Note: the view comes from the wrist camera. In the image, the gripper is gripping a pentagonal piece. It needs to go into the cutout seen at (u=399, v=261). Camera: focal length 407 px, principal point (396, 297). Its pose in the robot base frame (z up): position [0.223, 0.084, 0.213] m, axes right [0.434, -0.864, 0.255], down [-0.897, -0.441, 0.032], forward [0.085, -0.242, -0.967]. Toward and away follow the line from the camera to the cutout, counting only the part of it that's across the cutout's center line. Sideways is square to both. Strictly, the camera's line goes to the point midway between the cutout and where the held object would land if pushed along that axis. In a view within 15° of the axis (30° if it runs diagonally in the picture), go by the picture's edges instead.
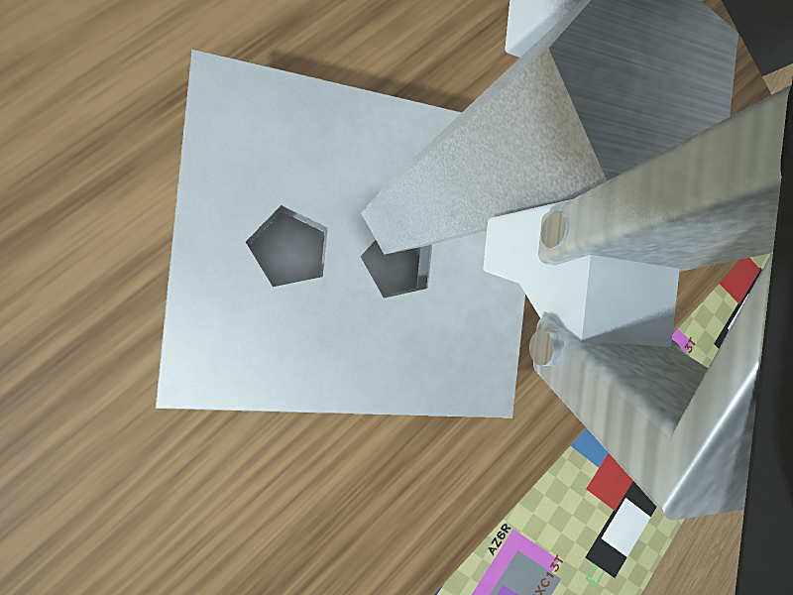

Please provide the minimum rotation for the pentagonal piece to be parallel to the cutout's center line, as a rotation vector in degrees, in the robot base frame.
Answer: [-1, 0, 0]
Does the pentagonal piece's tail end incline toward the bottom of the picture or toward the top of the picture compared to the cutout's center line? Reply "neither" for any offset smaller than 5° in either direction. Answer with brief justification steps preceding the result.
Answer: Tip at (399, 218)
50 mm back along its center line: (448, 192)
If it were straight, that would be at (446, 190)
The difference has a component of 2.1 px toward the bottom of the picture
At about 3.63 px/mm, that's 2.1 / 3.63 = 0.6 mm
Its tail end leans asin(0.6 / 50) = 1° that way, so its tip points toward the top of the picture
So: neither
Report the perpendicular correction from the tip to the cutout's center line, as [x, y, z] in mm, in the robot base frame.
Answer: [-13.9, -9.5, 0.0]
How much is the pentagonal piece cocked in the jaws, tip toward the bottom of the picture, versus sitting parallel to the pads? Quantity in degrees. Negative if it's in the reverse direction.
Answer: 0
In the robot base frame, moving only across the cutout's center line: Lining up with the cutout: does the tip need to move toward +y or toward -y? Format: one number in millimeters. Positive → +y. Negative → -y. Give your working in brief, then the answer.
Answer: Move toward the bottom of the picture ≈ 16.3 mm, along [-0.66, -0.75, 0.00]
Move away from the viewer ≈ -4.3 mm, along [0.75, -0.66, 0.00]
y: 16.3 × -0.75 + -4.3 × -0.66 = -9.4 mm
So: -9.4
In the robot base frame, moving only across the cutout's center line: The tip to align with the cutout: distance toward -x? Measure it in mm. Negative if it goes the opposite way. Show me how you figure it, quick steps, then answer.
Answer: Move toward the bottom of the picture ≈ 16.3 mm, along [-0.66, -0.75, 0.00]
Move away from the viewer ≈ -4.3 mm, along [0.75, -0.66, 0.00]
x: 16.3 × -0.66 + -4.3 × 0.75 = -14.0 mm
So: +14.0
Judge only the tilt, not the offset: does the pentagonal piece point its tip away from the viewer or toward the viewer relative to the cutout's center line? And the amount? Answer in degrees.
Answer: Toward, 1°
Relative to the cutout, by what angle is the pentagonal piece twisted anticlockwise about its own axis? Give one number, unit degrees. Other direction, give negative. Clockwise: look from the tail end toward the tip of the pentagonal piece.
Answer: +1
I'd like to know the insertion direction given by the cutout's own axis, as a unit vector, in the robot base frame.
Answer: [0.00, 0.00, -1.00]
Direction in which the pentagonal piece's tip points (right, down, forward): [-0.27, -0.04, 0.96]
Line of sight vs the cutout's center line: 16°
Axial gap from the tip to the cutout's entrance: 7.6 mm
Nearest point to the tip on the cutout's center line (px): (404, 260)
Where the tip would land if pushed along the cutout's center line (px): (394, 221)
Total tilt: 1°
